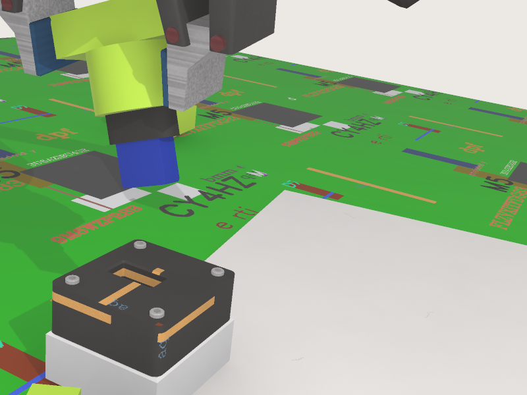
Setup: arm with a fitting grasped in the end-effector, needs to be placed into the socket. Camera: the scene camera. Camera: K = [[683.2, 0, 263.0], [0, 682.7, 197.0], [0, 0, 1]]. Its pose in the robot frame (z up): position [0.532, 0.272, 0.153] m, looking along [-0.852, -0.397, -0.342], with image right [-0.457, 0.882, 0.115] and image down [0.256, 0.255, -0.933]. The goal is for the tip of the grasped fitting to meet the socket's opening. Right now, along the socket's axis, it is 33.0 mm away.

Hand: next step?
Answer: Tilt the fitting's top 11.9° to the right and 16.4° nearer to the camera, pivoting on its bottom. Shift the fitting 3.0 mm to the left and 2.2 mm nearer to the camera. Then slide it straight in.
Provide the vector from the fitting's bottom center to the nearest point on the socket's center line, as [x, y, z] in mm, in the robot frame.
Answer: [3.5, -1.2, 0.0]
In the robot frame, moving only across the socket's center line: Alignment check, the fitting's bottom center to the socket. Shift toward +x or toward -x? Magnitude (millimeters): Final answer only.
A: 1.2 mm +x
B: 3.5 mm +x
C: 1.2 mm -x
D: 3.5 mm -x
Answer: B
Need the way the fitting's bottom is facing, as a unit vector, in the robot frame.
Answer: [0.11, 0.33, -0.94]
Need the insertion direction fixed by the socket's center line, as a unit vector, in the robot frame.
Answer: [0.00, 0.00, -1.00]
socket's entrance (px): (137, 273)
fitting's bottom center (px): (151, 185)
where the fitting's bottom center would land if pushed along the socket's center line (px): (145, 270)
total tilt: 20.2°
